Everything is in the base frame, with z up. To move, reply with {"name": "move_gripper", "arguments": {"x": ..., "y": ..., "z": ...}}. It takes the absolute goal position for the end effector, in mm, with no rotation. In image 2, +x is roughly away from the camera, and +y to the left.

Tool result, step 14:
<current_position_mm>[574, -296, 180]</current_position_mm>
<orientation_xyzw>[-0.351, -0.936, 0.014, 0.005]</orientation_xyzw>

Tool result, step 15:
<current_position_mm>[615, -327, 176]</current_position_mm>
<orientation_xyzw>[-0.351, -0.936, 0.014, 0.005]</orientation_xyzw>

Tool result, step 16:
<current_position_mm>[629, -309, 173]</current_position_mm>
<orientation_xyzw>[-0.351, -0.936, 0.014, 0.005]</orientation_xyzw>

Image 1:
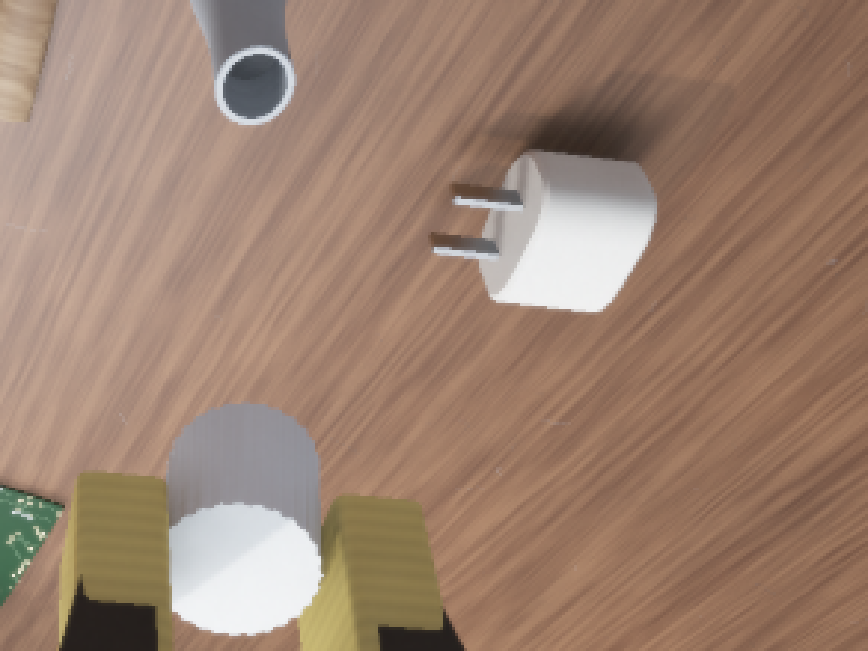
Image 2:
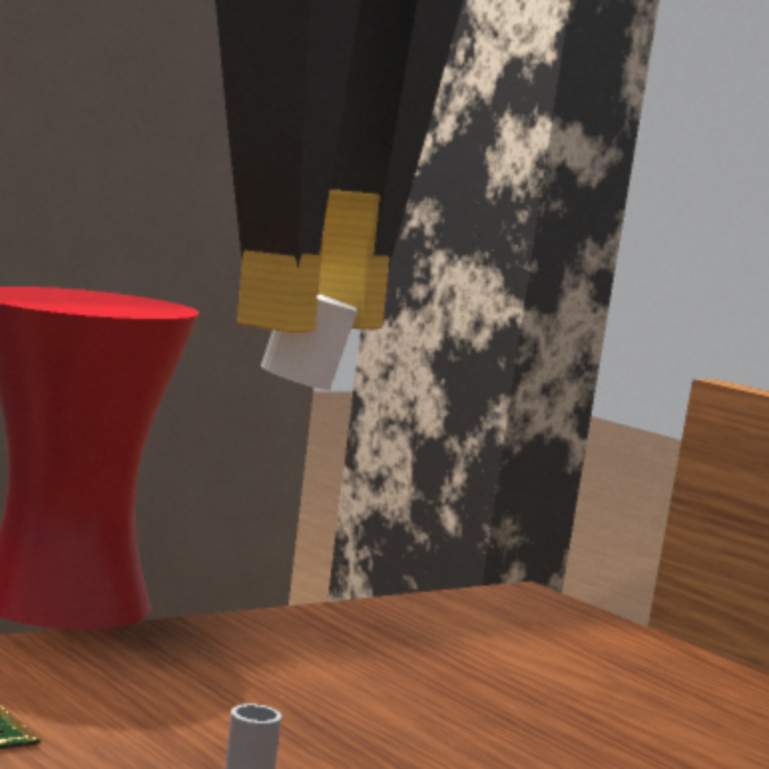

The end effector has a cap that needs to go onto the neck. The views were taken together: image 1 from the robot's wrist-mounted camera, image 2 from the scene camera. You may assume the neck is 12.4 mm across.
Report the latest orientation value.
[-0.351, -0.936, 0.014, 0.005]
